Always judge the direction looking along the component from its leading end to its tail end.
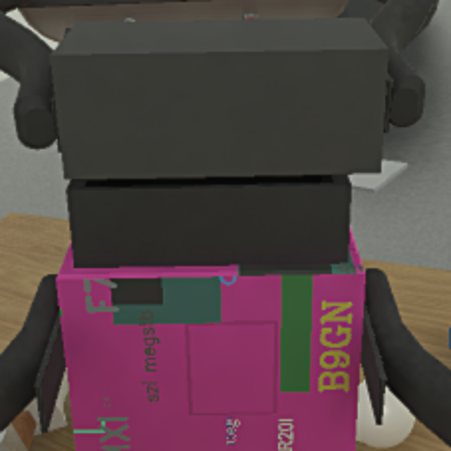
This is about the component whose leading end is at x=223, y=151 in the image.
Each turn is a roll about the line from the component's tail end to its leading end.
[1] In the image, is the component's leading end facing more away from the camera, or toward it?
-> away
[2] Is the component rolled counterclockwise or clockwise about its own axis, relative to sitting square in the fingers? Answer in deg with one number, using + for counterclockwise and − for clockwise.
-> 5.9
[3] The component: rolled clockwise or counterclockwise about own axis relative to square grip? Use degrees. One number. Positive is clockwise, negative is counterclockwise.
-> -5.9
